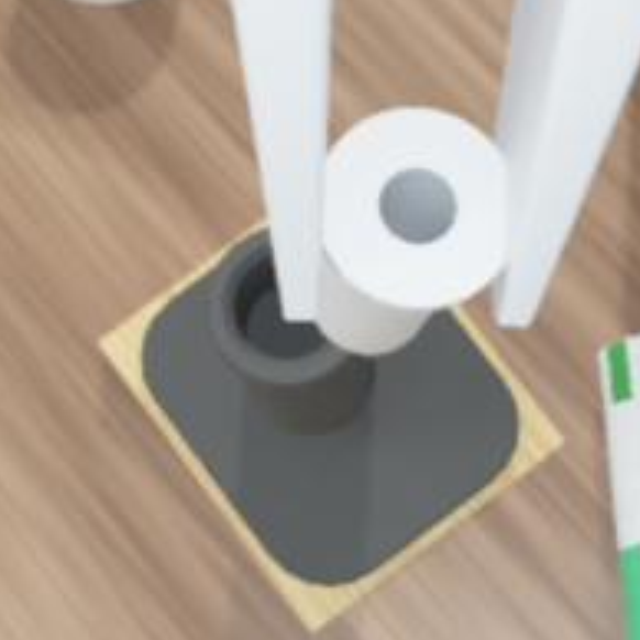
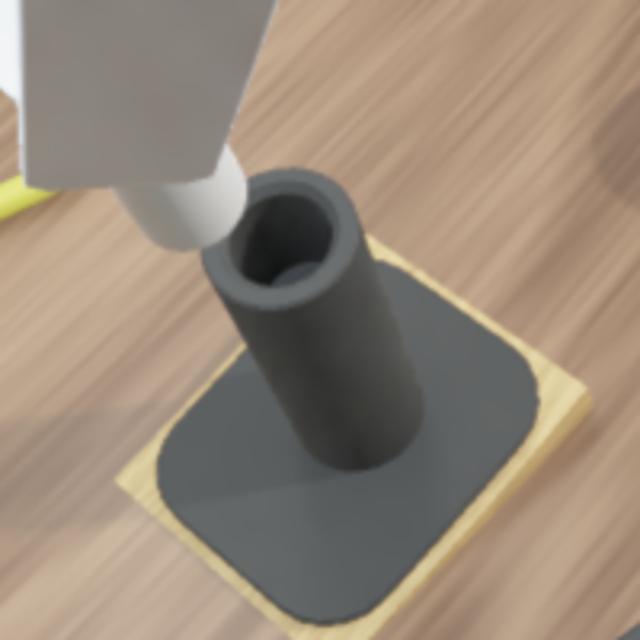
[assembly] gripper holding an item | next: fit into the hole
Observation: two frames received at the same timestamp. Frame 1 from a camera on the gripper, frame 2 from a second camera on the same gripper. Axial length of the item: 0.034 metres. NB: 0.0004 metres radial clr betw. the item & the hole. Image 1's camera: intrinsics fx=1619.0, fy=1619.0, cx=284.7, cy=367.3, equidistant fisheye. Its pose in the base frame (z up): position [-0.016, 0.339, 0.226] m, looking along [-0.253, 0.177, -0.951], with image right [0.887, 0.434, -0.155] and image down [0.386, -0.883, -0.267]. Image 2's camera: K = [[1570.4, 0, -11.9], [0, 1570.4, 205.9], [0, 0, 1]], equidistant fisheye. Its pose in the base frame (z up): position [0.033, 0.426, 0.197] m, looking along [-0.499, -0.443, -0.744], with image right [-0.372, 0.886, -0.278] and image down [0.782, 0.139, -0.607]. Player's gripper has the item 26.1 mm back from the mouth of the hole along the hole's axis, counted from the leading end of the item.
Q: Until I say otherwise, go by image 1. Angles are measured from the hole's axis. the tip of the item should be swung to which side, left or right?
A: right
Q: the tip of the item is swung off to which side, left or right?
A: left
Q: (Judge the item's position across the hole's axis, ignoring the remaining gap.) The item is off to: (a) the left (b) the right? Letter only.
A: b
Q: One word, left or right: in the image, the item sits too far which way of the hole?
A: right
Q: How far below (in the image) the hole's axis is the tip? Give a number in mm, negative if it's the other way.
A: 4.4
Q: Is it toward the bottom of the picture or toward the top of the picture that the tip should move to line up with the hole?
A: up
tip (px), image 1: x=369, y=295
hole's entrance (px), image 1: x=286, y=304
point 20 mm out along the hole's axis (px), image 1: x=272, y=265
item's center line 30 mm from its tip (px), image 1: x=411, y=218
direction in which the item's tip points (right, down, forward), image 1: [-0.06, 0.16, 0.99]
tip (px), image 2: x=188, y=197
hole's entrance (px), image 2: x=277, y=235
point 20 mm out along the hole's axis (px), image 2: x=232, y=138
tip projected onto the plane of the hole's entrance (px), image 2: x=254, y=319
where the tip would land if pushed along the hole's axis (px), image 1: x=373, y=341
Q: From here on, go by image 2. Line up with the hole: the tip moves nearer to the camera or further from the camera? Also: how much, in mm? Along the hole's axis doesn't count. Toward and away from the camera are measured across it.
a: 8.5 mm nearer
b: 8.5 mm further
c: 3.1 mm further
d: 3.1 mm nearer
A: b
